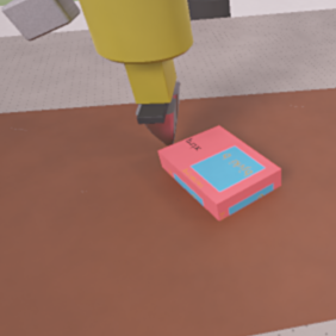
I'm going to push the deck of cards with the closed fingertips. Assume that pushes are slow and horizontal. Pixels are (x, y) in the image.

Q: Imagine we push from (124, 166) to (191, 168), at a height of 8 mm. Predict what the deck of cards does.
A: It slides, and turns clockwise by about 5° (seen from above).
